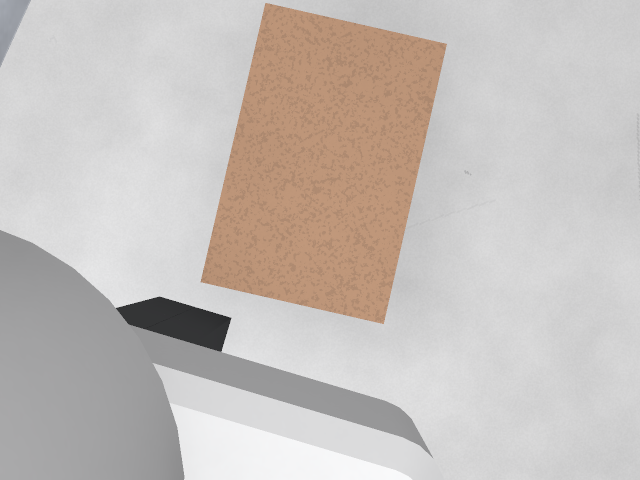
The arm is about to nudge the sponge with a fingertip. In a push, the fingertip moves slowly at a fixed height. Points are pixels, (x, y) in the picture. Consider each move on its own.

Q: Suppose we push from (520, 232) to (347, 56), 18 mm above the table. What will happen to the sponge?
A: It slides, and turns counterclockwise by about 35° (seen from above).

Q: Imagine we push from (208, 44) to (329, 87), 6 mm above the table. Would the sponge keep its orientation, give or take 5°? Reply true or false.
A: false

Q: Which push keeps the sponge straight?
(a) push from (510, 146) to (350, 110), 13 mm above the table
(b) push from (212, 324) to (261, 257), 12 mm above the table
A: (b)

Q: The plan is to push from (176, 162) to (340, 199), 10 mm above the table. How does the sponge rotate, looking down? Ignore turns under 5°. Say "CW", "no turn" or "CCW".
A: CCW

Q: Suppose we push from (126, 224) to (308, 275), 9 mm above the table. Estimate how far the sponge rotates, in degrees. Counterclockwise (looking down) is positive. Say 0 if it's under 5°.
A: 37

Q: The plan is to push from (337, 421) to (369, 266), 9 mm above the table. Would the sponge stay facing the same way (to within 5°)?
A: No
